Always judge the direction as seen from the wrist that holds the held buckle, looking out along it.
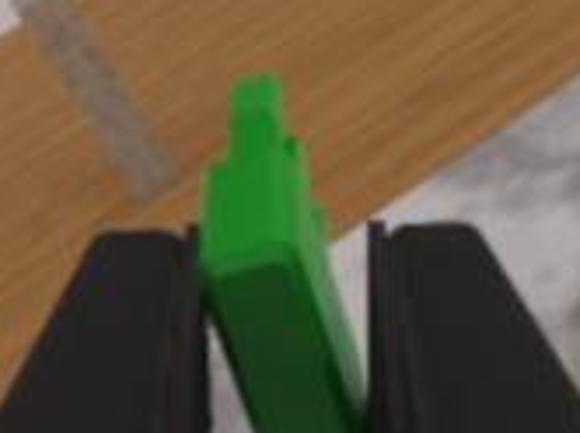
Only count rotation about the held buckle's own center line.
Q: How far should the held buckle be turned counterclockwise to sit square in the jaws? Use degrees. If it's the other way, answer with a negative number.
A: -16
